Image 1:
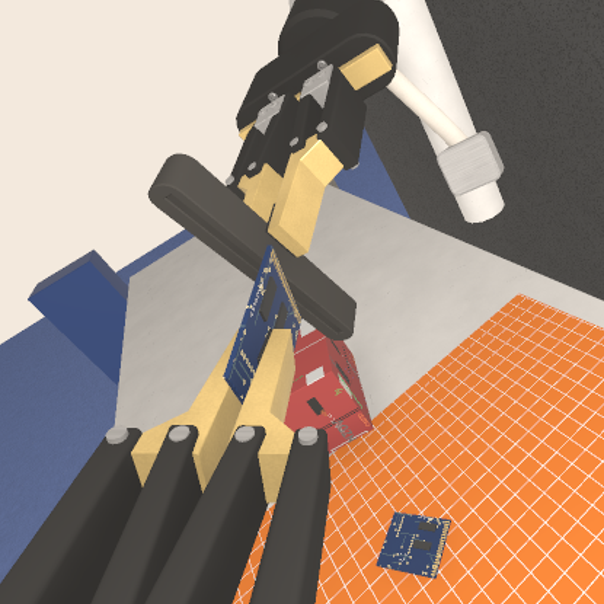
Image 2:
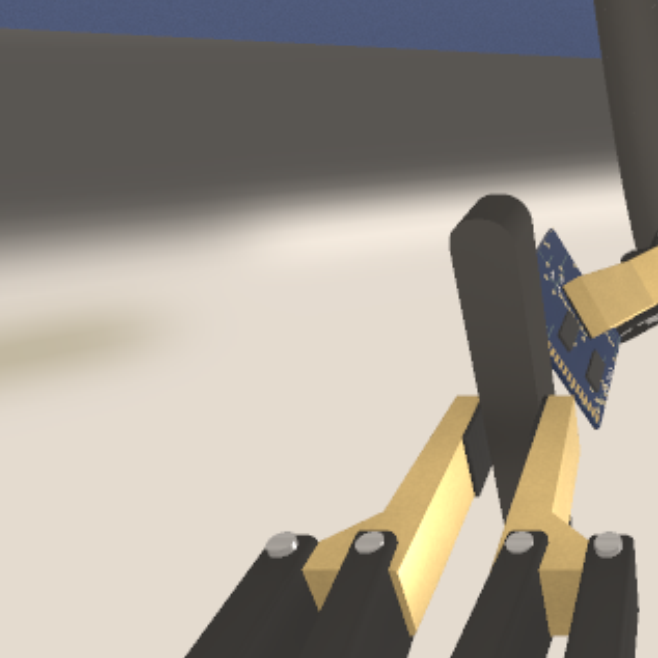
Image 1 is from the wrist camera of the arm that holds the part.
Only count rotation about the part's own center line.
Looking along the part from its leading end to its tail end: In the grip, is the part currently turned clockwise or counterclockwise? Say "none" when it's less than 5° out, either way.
Clockwise
